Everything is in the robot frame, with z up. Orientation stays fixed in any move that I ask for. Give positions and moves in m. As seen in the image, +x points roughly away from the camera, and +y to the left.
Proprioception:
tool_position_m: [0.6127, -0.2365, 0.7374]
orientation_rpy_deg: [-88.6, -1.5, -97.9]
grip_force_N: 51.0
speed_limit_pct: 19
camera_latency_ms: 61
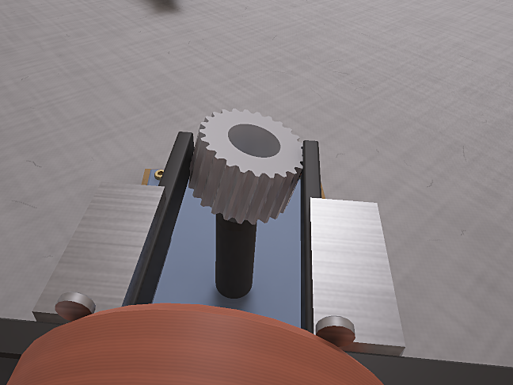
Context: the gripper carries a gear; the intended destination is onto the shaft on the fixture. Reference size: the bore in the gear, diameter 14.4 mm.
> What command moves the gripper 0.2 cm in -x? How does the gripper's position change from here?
[-0.0020, 0.0000, 0.0000]

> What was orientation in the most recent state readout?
[-88.6, -1.5, -97.9]

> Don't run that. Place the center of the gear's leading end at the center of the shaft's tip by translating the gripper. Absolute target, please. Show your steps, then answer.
Now at [0.6127, -0.2365, 0.7374]
Move by [0.0040, 0.0001, -0.0144]
x: 0.6127 + 0.0040 = 0.6167
y: -0.2365 + 0.0001 = -0.2364
z: 0.7374 - 0.0144 = 0.7230
Answer: [0.6167, -0.2364, 0.7230]
